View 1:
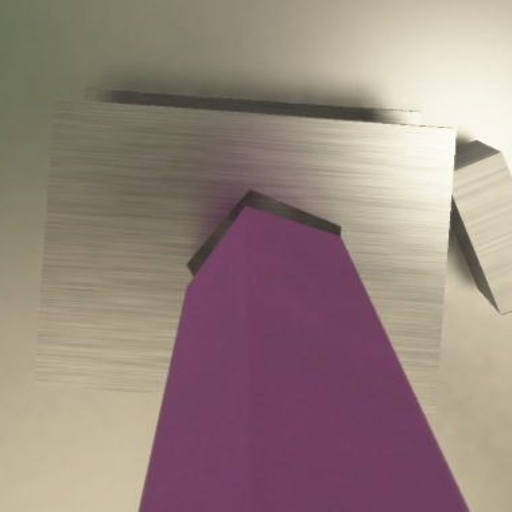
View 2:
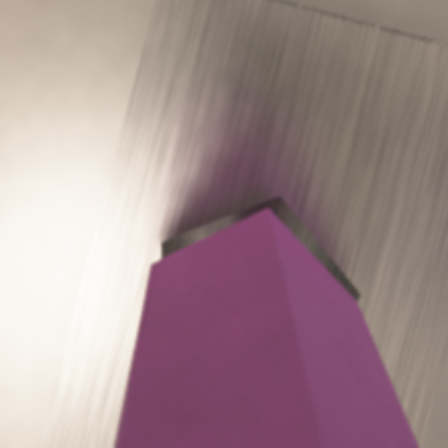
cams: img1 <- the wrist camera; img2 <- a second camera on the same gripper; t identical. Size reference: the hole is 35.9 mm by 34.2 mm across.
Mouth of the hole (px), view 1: (270, 270)
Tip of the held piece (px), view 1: (271, 287)
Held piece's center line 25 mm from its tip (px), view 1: (278, 346)
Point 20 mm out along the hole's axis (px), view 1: (274, 311)
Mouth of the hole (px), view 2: (252, 301)
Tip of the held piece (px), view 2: (247, 316)
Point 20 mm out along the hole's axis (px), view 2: (259, 358)
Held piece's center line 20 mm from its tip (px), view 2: (254, 379)
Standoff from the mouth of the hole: 6.1 mm
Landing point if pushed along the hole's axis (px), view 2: (246, 301)
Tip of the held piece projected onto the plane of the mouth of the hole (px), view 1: (270, 275)
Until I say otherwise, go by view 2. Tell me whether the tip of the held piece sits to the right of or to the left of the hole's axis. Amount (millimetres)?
1.1 mm left
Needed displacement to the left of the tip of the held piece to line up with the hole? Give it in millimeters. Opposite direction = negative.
-1.1
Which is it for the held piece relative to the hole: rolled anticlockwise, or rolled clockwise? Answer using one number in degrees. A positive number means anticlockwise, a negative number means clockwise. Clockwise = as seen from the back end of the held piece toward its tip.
+4
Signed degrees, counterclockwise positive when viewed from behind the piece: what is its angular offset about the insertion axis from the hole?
+4
